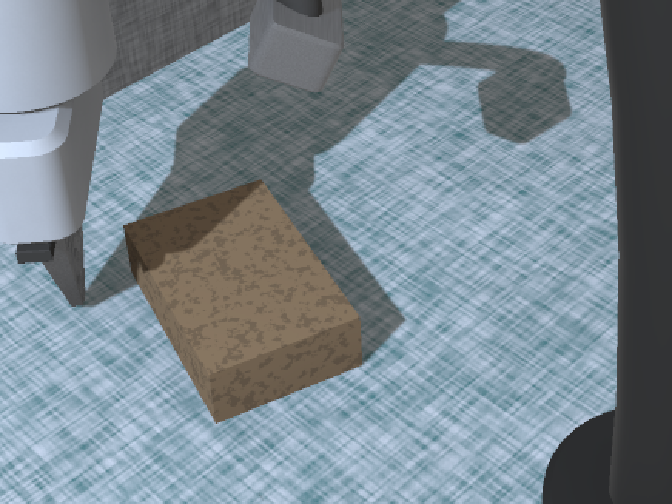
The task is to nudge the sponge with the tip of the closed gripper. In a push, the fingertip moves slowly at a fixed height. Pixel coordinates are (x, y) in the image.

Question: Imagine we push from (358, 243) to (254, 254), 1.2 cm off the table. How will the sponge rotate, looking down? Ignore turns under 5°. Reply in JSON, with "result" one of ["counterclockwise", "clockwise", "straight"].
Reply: {"result": "counterclockwise"}
